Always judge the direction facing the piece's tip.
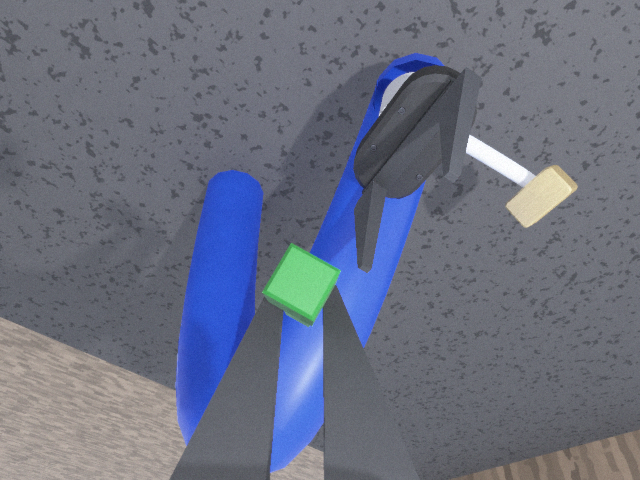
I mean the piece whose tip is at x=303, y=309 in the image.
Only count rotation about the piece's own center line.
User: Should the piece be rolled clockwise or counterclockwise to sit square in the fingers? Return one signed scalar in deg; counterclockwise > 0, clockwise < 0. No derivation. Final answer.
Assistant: -28
